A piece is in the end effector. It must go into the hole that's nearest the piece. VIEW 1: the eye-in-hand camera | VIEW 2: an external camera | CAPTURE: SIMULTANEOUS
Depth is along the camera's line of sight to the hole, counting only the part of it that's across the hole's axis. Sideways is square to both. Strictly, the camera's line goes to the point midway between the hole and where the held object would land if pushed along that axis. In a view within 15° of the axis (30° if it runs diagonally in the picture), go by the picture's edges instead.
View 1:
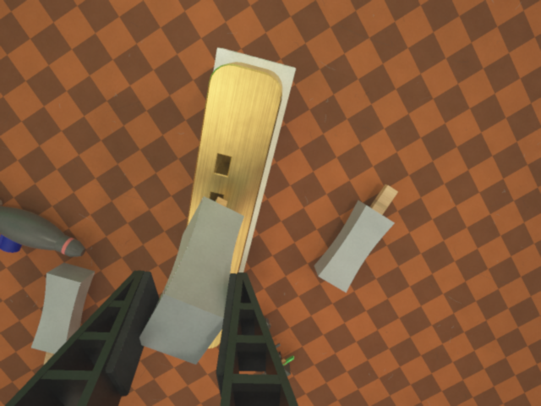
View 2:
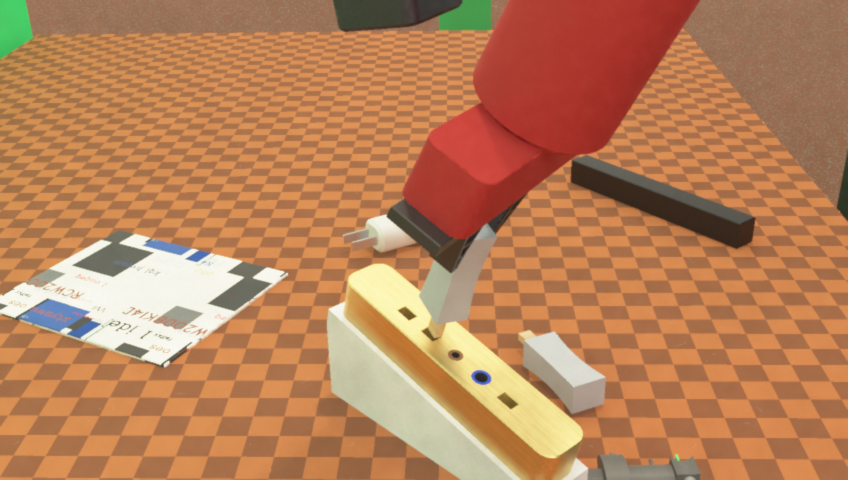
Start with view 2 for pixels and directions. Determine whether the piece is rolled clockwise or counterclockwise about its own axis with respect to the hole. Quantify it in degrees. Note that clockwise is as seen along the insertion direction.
clockwise, 16°
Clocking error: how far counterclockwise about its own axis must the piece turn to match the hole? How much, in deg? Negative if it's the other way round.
16
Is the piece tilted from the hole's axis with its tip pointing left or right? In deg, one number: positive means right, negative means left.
-5
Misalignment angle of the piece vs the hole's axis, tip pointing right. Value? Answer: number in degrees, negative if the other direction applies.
-5
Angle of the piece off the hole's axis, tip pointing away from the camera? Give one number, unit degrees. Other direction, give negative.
0
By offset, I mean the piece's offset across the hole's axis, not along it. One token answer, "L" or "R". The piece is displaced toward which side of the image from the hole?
R
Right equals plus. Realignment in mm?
-1.5 mm
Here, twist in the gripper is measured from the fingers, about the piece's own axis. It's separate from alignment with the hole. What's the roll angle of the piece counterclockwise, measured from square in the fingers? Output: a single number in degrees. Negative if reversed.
-29
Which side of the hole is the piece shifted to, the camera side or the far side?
The far side, 1.0 mm.
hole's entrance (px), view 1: (215, 202)
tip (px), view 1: (219, 205)
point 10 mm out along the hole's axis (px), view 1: (210, 213)
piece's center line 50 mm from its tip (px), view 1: (193, 292)
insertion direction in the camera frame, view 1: [0.04, -0.42, 0.91]
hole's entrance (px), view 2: (431, 333)
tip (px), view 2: (434, 332)
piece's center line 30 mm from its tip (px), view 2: (450, 283)
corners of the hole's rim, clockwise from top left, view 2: (421, 330), (429, 326), (441, 336), (432, 341)
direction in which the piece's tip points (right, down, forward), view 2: [-0.23, 0.77, 0.60]
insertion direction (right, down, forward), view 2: [-0.15, 0.79, 0.60]
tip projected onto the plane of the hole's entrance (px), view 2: (434, 333)
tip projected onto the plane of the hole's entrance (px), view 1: (219, 204)
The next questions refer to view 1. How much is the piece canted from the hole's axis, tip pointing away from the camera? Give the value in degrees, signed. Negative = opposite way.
-3
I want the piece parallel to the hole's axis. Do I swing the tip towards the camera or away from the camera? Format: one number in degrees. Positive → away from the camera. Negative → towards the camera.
3
